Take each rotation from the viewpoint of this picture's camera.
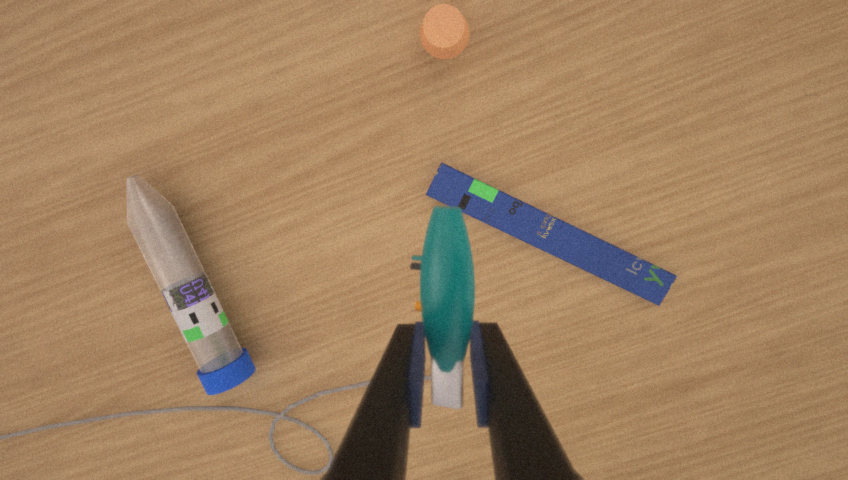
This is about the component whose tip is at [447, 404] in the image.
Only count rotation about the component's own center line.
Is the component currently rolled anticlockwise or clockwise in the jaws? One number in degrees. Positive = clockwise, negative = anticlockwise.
18
